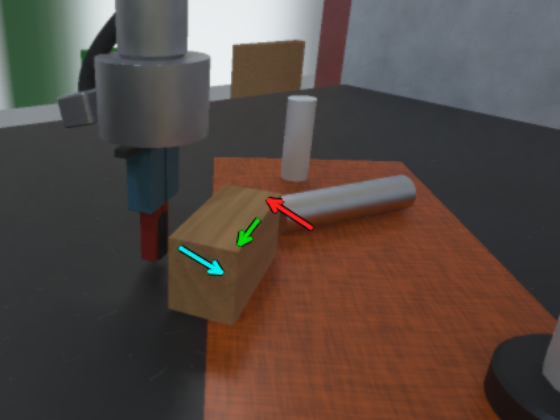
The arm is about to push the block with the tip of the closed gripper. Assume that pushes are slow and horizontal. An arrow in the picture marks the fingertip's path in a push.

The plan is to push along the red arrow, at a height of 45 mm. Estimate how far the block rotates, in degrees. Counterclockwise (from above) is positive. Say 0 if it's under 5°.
15
